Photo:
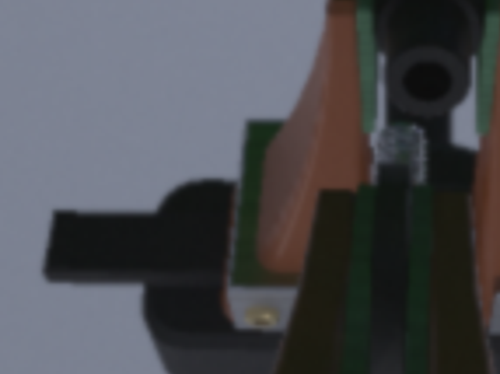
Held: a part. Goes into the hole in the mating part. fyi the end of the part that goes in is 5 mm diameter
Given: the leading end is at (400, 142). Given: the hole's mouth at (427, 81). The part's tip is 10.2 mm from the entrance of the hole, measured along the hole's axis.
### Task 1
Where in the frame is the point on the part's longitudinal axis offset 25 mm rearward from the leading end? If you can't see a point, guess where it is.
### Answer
(389, 332)

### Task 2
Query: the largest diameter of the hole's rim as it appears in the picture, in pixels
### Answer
50 px

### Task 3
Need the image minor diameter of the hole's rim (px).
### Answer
42 px

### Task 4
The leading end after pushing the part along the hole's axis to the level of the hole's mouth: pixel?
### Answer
(403, 81)

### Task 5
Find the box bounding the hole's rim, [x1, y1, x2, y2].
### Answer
[402, 60, 452, 102]

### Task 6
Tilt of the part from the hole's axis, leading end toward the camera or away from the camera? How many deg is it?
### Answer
Toward, 0.3°

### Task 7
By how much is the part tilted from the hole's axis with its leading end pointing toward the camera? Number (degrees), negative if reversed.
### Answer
0.3

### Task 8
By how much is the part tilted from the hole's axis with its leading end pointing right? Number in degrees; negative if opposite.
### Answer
0.3

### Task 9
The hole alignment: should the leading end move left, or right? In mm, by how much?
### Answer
Right, 2.5 mm

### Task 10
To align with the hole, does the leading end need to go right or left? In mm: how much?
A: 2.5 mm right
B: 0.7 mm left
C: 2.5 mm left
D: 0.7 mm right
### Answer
A
